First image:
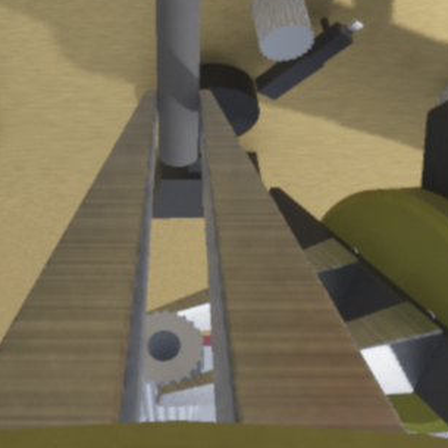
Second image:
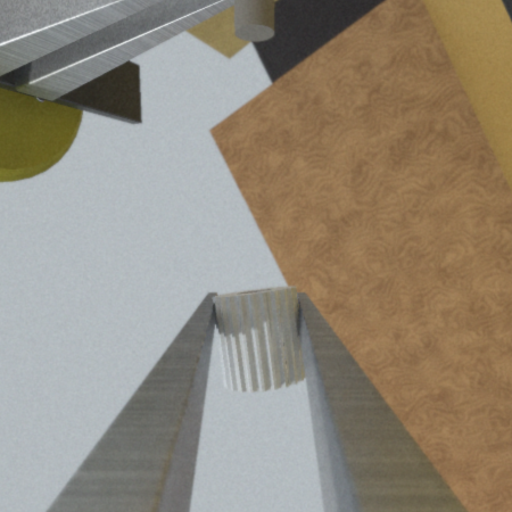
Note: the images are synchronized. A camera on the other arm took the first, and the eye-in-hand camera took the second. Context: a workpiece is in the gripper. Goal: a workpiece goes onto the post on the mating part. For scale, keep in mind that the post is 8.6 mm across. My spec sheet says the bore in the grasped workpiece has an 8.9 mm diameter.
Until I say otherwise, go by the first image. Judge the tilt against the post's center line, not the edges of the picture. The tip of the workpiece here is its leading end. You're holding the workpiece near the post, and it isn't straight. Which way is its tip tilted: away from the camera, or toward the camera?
toward
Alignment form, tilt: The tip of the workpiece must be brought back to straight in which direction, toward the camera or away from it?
The tip must be brought back 9° away from the camera.
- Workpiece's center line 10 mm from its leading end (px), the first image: [165, 365]
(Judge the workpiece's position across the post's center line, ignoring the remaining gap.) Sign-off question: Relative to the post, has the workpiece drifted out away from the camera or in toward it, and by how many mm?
In toward the camera, 2.1 mm
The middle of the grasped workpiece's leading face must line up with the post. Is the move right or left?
Right
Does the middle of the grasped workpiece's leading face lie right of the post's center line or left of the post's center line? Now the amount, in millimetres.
3.8 mm left
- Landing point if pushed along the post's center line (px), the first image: [160, 161]
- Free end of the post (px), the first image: [177, 155]
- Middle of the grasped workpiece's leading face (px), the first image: [163, 345]
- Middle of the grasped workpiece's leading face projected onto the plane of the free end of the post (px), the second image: [253, 41]
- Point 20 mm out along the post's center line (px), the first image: [177, 228]
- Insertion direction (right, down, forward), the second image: [0.00, -0.98, -0.19]
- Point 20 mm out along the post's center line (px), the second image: [254, 131]
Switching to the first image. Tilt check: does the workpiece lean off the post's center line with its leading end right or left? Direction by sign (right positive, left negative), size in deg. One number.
-2
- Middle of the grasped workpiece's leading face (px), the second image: [254, 291]
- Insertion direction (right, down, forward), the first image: [0.00, -0.88, -0.47]
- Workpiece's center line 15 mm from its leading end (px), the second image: [261, 349]
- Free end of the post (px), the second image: [254, 33]
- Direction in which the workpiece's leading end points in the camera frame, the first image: [-0.02, -0.80, -0.60]
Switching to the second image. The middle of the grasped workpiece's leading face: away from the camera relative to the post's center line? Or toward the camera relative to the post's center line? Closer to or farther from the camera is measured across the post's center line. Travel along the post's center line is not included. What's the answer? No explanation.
Away
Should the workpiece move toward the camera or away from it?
toward
